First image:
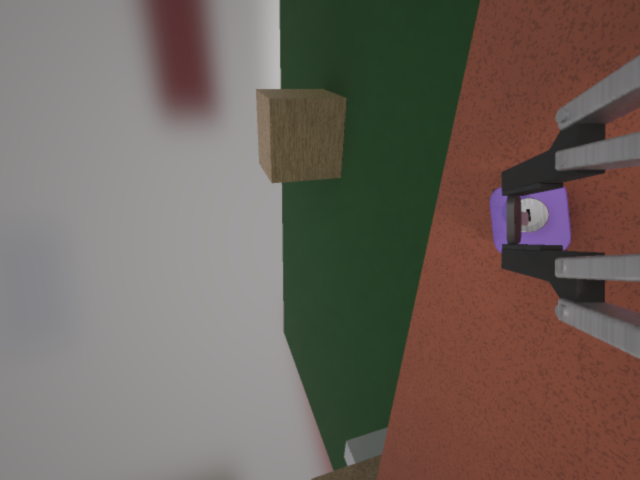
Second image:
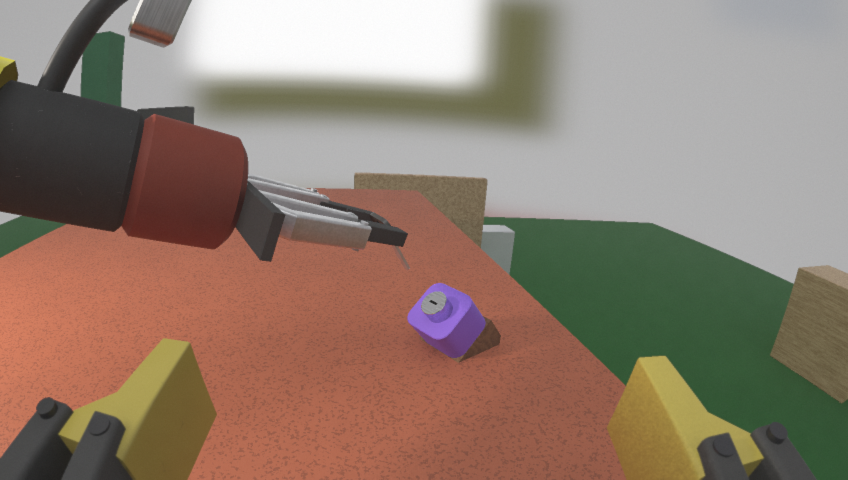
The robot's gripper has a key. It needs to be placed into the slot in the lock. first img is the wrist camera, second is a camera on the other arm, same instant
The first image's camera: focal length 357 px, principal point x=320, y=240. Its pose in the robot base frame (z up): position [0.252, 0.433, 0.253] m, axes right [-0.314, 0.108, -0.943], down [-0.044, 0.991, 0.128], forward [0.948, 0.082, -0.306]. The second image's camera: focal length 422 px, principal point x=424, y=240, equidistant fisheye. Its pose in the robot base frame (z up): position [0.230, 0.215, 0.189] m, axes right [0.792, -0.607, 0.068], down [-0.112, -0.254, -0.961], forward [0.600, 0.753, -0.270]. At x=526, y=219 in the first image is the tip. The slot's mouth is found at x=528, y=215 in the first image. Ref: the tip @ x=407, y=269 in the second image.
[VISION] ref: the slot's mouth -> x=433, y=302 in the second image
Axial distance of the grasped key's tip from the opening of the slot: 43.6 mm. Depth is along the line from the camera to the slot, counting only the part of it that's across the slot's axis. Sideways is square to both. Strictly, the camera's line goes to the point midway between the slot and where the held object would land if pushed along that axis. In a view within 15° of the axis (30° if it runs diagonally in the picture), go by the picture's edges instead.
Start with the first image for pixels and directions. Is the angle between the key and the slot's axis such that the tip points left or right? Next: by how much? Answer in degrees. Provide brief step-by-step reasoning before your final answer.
Tip at x=526, y=219
50 mm back along its center line: x=511, y=219
If it were straight, that would be at x=523, y=224
The difference has a component of 12.5 px left
At about 2.62 px/mm, that's 12.5 / 2.62 = 4.8 mm
Its tail end leans asin(4.8 / 50) = 6° that way, so its tip points right
Answer: Right, 6°
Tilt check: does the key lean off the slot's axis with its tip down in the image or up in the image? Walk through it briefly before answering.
Tip at x=526, y=219
50 mm back along its center line: x=511, y=219
If it were straight, that would be at x=523, y=224
The difference has a component of 4.7 px up in the image
At about 2.3 px/mm, that's 4.7 / 2.3 = 2.0 mm
Its tail end leans asin(2.0 / 50) = 2° that way, so its tip points down in the image
Answer: Down
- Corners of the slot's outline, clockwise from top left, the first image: x=525, y=209, x=529, y=208, x=531, y=221, x=527, y=221
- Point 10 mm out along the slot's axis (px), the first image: x=528, y=215
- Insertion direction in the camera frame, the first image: [0.52, -0.09, 0.85]
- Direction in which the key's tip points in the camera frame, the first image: [0.60, -0.05, 0.80]
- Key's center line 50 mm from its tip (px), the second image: x=379, y=220
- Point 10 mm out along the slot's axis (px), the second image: x=428, y=295
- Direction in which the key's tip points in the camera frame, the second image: [0.35, 0.69, 0.63]
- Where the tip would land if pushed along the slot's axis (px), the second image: x=432, y=301
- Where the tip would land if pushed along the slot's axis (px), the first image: x=528, y=216
